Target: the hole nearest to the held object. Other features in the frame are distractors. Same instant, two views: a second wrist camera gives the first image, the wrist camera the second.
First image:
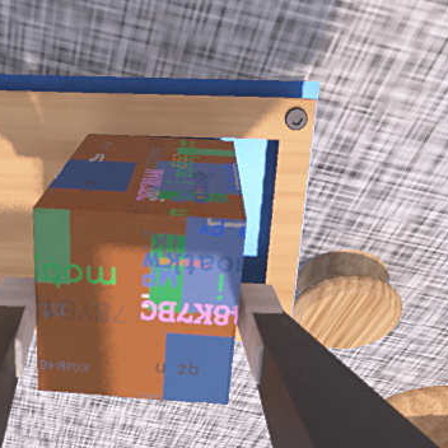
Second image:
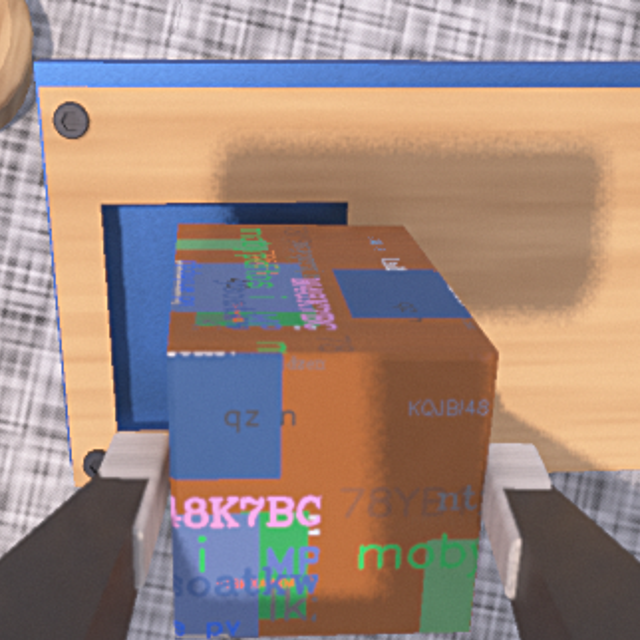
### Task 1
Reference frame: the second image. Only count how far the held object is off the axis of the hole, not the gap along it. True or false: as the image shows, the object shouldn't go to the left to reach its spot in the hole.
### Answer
False
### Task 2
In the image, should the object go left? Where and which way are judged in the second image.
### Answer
Yes
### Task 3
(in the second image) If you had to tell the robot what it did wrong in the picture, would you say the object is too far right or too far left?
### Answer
I'd say it's too far right.
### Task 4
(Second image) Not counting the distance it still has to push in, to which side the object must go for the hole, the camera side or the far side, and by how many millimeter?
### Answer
To the camera side, 3.6 mm.
